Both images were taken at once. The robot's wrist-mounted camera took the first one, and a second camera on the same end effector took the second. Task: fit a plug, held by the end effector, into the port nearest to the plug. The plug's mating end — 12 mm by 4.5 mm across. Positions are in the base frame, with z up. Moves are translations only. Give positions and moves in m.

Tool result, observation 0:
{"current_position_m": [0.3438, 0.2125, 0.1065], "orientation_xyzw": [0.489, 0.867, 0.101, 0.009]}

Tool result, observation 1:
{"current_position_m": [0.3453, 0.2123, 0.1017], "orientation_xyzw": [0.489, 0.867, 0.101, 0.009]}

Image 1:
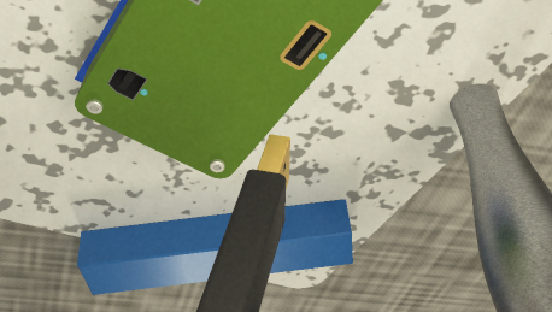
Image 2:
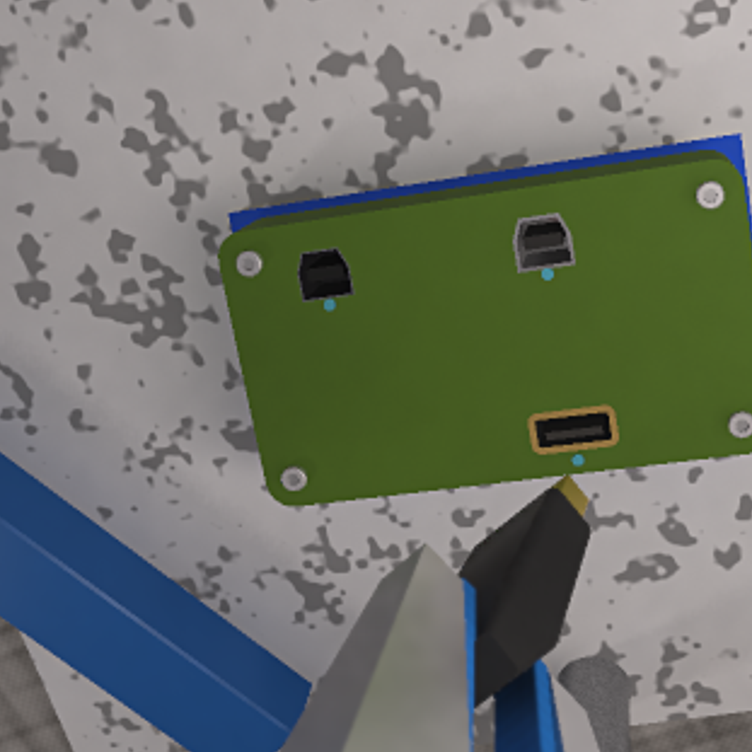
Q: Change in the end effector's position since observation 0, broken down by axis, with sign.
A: [0.0015, -0.0002, -0.0048]
